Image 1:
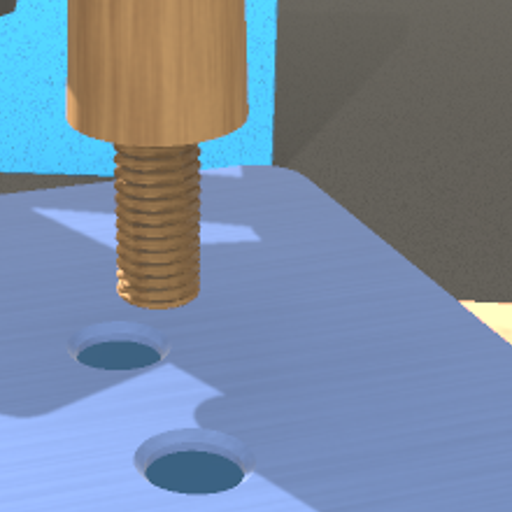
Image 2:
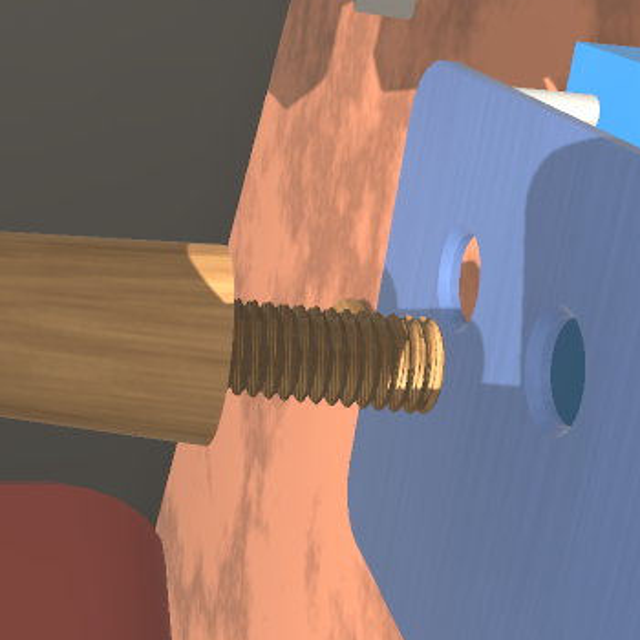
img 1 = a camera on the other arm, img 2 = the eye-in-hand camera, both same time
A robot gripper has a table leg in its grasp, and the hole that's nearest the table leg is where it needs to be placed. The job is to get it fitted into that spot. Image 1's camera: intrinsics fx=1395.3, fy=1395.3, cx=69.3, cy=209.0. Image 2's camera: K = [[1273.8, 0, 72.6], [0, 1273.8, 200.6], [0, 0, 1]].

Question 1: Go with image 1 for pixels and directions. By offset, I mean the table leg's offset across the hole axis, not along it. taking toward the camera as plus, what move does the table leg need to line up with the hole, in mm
-5.1 mm
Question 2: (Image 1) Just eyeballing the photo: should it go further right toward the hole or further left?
It should go further left.
